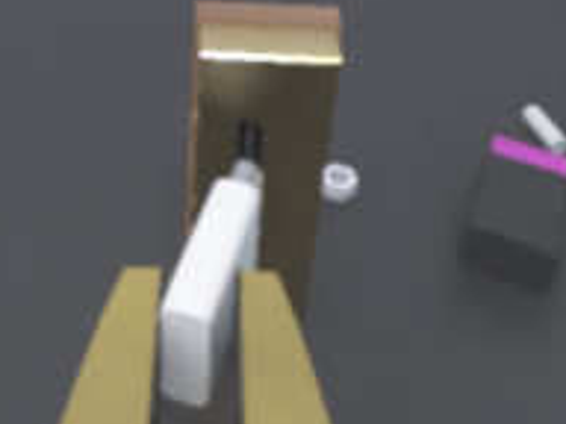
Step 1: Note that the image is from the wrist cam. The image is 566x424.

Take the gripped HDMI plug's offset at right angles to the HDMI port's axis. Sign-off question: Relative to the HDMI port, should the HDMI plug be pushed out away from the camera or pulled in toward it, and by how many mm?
Out away from the camera, 6.6 mm

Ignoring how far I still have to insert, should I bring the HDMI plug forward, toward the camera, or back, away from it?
I should bring it back.

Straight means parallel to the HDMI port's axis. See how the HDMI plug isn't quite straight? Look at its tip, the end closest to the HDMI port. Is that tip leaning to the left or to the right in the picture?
Right

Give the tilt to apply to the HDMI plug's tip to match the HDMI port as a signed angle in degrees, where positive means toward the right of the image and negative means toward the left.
-16.8°
